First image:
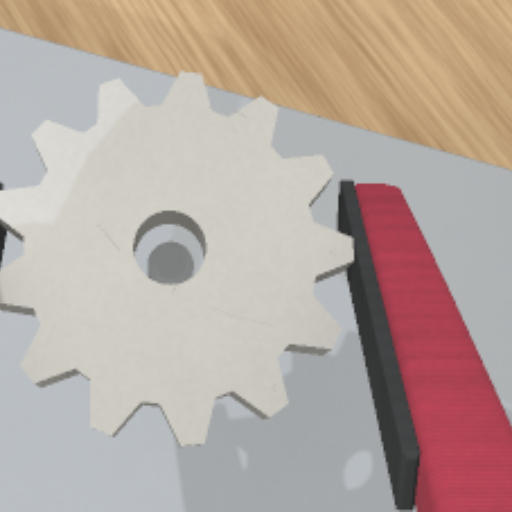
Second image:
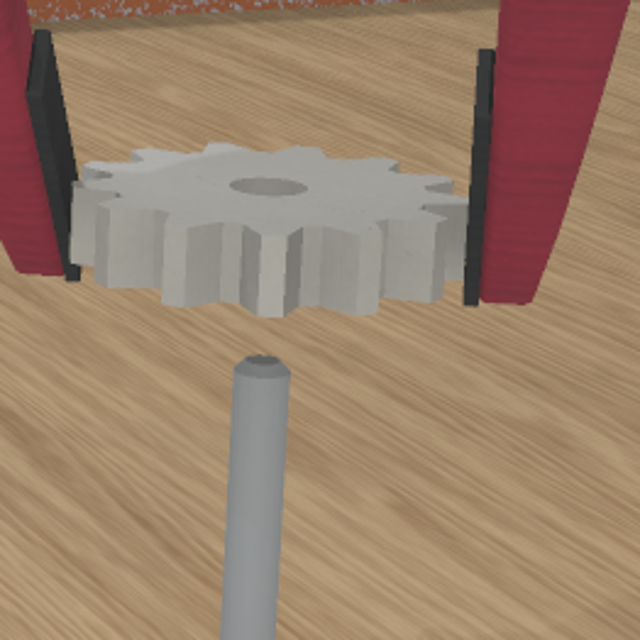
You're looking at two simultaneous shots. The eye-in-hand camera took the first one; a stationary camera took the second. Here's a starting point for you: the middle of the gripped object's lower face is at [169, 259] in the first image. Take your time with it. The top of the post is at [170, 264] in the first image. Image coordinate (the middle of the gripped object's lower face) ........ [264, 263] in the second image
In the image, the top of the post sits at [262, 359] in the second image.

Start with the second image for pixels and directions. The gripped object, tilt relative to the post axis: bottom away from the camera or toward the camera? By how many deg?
0°
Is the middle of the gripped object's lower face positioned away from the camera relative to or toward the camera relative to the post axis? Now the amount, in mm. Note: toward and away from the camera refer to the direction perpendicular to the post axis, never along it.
Toward, 1.0 mm
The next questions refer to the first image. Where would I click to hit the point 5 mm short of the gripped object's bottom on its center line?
[169, 251]
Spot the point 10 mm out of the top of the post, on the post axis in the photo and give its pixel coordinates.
[171, 250]
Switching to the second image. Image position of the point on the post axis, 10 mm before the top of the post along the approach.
[267, 264]
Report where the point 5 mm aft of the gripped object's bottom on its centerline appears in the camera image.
[266, 214]
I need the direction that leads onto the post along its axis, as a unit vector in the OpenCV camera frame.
[-0.01, 0.97, 0.25]
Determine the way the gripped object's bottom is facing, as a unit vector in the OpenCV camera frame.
[-0.01, 0.97, 0.25]
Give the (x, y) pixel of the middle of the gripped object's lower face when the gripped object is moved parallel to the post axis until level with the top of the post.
[259, 362]
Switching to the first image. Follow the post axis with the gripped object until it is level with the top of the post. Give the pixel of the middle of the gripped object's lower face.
[168, 272]
